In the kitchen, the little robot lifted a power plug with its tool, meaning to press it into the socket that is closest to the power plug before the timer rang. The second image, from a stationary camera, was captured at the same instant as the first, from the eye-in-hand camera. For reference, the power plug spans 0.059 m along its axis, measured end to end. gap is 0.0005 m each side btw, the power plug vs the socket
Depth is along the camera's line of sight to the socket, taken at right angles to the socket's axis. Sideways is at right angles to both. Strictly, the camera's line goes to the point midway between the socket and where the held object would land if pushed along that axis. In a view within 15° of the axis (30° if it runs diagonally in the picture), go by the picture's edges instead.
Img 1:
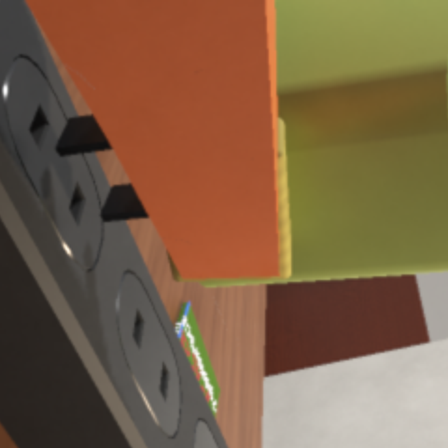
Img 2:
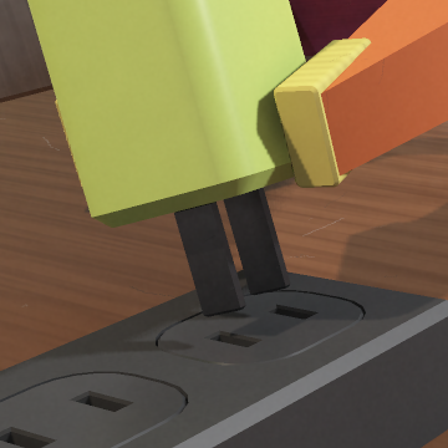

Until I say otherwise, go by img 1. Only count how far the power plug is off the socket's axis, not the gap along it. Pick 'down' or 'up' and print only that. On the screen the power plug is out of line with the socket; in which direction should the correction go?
up

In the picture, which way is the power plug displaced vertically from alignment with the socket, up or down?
Down

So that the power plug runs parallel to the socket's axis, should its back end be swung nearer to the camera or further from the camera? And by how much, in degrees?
Further, 16°

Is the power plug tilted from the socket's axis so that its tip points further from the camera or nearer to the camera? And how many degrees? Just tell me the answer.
Further, 16°

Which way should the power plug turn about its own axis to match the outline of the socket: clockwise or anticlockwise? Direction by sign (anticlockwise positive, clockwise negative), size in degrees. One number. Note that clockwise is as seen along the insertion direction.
-11

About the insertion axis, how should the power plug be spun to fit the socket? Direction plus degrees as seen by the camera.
CW 11°

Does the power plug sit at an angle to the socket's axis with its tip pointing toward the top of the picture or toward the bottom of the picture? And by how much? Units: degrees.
Up, 6°

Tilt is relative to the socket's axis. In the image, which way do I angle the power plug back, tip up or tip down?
Tip down
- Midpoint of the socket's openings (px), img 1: (59, 167)
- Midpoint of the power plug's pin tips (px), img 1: (85, 172)
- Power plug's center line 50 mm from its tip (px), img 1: (418, 129)
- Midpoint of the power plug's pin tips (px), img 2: (249, 301)
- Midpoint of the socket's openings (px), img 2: (262, 324)
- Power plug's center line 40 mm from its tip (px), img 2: (171, 31)
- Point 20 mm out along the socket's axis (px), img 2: (251, 190)
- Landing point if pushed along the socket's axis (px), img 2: (250, 326)
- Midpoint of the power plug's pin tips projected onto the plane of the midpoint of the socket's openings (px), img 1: (61, 178)

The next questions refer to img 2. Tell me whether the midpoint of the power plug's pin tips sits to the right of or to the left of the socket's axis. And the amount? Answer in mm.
Left, 2 mm

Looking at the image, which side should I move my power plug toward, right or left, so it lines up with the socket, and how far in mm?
Right, 2 mm
